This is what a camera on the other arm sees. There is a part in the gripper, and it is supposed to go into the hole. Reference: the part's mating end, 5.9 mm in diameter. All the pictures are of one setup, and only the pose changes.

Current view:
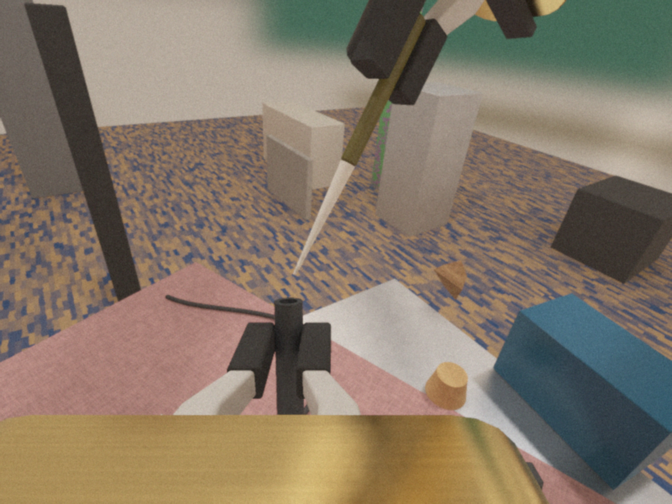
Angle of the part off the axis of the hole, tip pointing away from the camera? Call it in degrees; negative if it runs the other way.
-0.7
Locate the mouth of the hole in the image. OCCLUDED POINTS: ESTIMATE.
(288, 301)

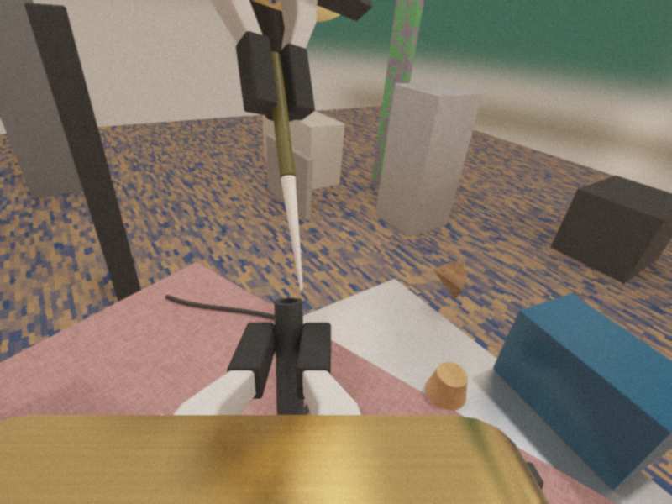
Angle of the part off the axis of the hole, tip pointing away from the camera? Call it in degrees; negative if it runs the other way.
-21.1
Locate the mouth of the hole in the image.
(288, 301)

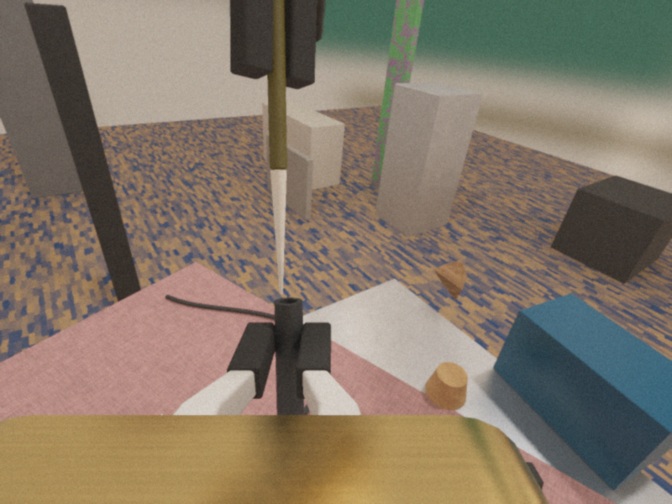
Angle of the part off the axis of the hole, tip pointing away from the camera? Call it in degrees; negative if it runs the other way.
0.0
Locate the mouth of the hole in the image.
(288, 301)

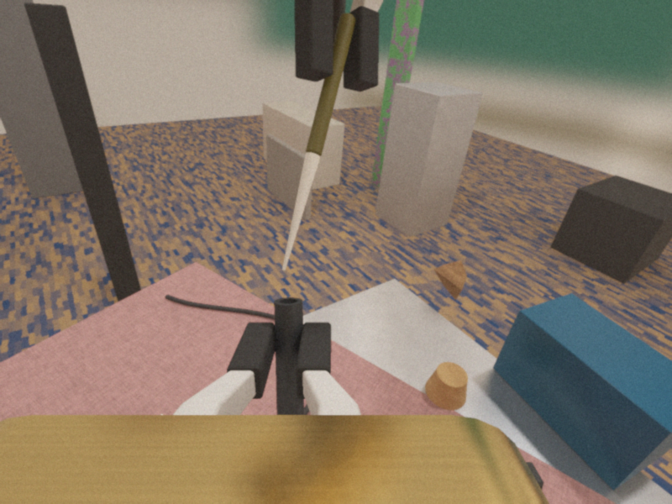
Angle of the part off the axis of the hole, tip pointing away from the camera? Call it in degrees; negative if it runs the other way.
-10.4
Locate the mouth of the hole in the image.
(288, 301)

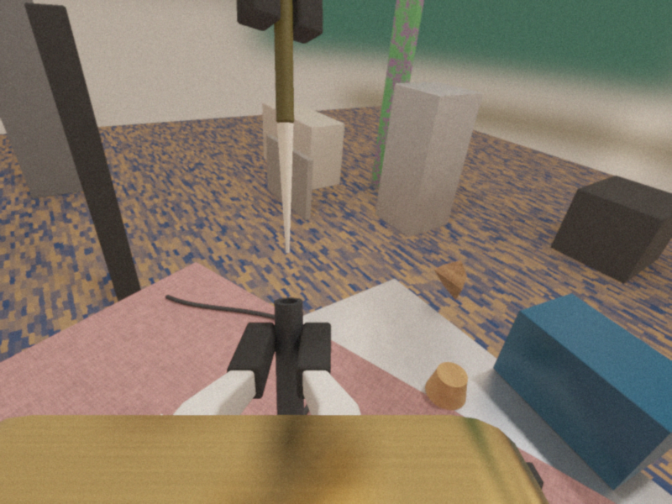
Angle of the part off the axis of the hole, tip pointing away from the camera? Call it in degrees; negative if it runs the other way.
0.0
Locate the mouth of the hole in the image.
(288, 301)

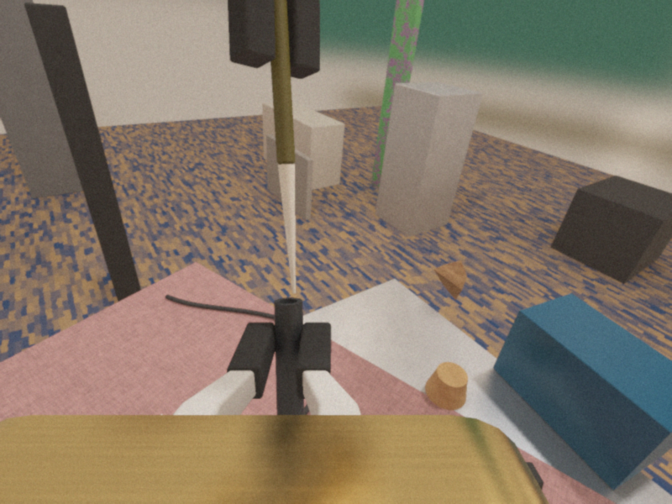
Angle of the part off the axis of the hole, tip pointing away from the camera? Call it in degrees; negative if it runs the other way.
+1.6
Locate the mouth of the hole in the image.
(288, 301)

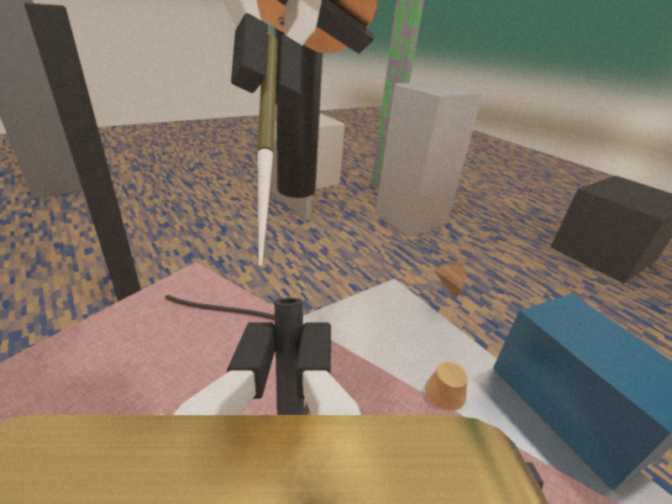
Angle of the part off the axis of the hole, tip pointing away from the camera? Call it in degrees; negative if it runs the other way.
-26.2
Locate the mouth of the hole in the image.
(288, 301)
